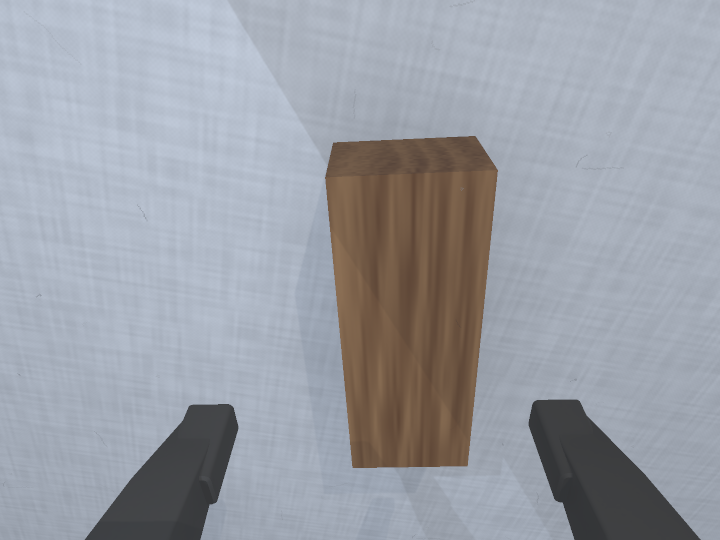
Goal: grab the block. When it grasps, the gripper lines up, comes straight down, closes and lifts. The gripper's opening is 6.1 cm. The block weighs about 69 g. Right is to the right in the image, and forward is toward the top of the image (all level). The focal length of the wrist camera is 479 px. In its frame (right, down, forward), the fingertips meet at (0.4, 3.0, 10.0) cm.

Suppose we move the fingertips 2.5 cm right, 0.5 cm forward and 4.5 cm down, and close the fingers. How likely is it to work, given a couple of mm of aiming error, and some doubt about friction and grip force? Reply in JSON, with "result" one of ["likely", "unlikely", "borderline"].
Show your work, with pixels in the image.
Open fingertips: (359, 281) and (577, 276)
Their height above the table: 1.9 cm
Way in: a finger hits the block at (355, 308).
Answer: {"result": "unlikely"}

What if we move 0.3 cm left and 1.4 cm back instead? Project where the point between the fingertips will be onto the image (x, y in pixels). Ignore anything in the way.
(365, 457)
